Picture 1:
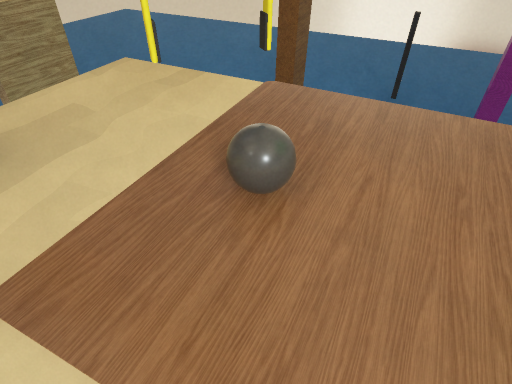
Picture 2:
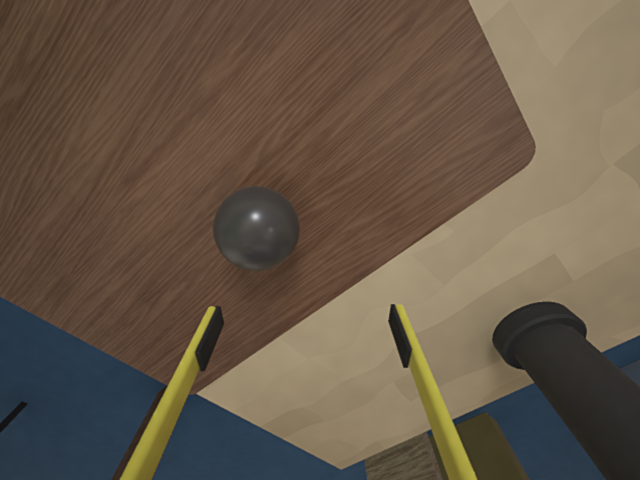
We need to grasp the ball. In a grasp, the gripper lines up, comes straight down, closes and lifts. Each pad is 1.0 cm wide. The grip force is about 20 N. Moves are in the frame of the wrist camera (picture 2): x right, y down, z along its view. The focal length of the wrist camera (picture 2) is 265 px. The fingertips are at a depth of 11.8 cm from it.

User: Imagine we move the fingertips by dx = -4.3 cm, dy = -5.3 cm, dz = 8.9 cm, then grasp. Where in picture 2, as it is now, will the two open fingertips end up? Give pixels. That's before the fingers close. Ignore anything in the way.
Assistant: (210, 214) and (304, 213)

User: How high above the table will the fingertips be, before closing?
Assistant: 2.9 cm

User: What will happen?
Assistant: It's held firmly, and lifts cleanly.

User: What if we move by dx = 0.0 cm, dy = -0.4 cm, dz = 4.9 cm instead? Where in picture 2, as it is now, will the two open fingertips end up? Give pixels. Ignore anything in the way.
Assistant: (251, 286) and (368, 285)

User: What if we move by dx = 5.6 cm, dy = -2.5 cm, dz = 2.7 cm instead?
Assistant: (343, 254) and (477, 252)

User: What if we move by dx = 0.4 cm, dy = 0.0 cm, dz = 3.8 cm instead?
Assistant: (253, 296) and (379, 294)

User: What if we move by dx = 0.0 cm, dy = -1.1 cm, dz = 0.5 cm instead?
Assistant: (227, 288) and (386, 286)
